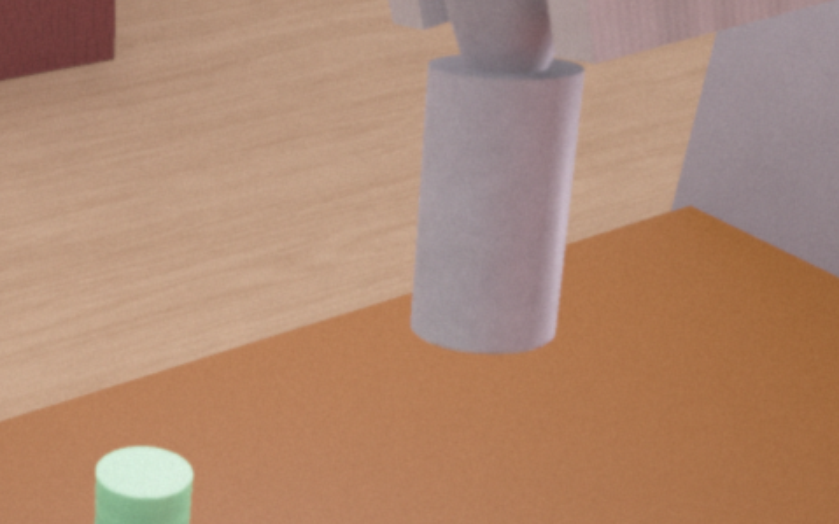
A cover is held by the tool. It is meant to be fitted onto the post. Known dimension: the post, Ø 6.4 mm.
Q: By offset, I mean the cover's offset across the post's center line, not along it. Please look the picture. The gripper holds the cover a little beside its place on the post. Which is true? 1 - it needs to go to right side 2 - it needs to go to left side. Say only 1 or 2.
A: 2

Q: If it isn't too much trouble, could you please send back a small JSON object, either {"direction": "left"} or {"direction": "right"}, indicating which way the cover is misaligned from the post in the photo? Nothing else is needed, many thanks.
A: {"direction": "right"}

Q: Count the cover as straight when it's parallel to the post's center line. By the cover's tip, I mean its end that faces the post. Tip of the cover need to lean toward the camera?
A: No

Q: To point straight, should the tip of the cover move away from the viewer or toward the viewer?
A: away

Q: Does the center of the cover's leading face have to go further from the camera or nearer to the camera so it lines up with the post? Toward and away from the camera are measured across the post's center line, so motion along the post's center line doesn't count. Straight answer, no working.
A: Nearer

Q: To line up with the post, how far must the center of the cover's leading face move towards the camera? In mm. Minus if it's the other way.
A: 23

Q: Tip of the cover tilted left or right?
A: Right

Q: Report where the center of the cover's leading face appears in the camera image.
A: (481, 331)

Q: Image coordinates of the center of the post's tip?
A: (144, 471)

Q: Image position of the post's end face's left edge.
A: (97, 466)

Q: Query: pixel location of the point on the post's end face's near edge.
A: (136, 497)

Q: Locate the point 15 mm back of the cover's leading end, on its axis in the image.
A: (499, 134)

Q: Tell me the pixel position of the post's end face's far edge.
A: (151, 447)

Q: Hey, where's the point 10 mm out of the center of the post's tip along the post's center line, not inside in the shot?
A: (150, 336)

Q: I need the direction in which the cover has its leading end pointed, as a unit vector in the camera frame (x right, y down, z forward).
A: [-0.01, 0.90, 0.45]

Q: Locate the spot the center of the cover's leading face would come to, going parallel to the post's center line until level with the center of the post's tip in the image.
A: (477, 357)

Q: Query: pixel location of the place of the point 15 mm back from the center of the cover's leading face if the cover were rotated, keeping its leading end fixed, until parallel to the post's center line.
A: (516, 142)
